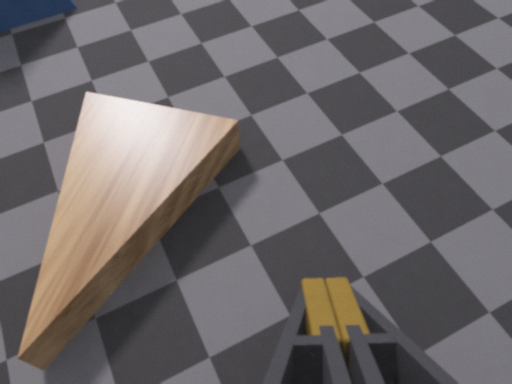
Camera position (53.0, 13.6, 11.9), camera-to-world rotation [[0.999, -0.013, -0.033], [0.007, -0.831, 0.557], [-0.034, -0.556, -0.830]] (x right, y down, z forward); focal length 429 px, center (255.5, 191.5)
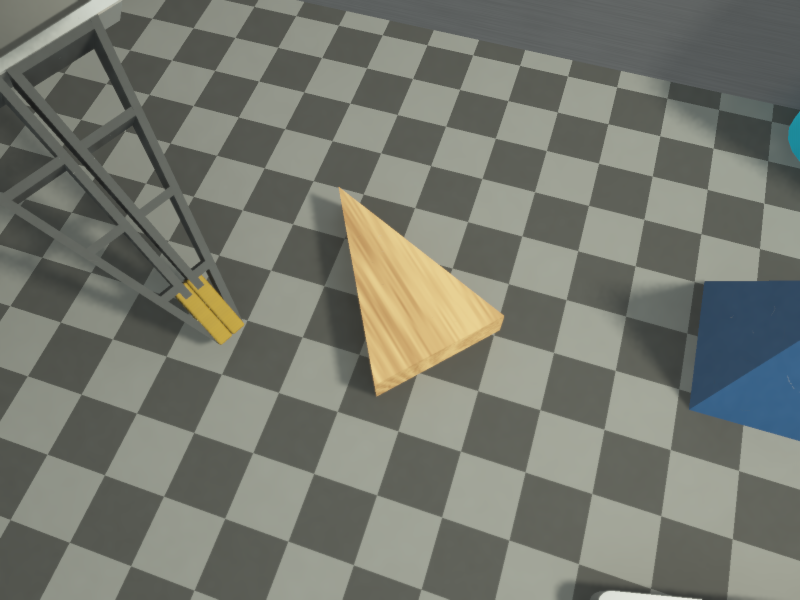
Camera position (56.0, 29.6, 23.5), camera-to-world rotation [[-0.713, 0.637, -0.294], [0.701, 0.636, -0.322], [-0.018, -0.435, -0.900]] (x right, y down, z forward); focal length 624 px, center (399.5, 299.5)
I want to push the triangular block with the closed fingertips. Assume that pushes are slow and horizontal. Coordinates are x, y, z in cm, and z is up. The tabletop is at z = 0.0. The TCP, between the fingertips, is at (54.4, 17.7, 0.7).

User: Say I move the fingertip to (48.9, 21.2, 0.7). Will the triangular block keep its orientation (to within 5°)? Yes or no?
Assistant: Yes
